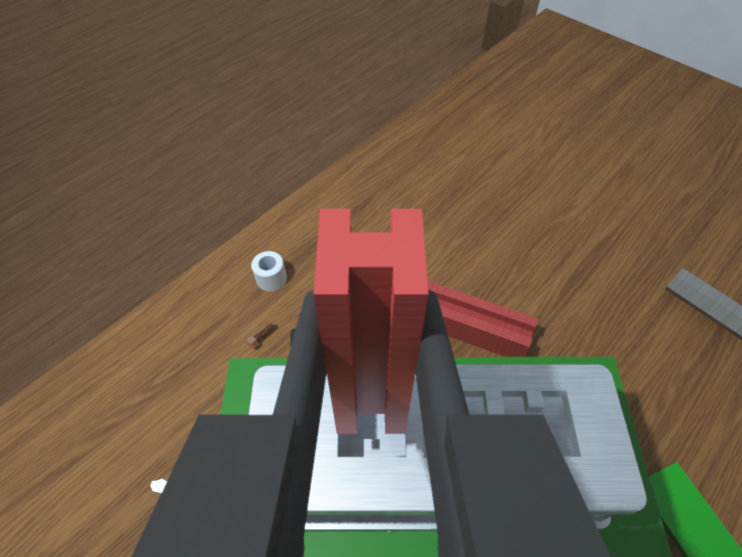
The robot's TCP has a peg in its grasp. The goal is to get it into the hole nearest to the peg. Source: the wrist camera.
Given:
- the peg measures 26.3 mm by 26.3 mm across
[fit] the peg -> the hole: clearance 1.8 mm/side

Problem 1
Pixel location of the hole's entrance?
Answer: (371, 422)
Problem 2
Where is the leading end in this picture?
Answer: (371, 401)
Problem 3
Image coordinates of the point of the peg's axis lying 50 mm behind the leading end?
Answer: (371, 341)
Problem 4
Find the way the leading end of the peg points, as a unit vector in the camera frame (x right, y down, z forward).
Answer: [0.00, 0.57, 0.82]
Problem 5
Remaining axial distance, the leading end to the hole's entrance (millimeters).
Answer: 29.6 mm
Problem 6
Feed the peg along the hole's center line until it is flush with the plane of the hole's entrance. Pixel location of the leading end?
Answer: (371, 426)
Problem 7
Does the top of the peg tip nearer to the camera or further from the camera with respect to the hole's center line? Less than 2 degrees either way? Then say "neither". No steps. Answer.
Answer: neither
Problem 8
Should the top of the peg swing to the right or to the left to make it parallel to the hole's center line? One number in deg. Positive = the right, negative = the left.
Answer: 0
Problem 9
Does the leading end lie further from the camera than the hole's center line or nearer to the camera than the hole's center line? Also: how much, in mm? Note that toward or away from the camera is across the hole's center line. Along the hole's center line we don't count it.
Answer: Nearer, 1.6 mm
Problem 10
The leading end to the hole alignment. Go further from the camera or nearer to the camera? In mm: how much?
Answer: Further, 1.6 mm
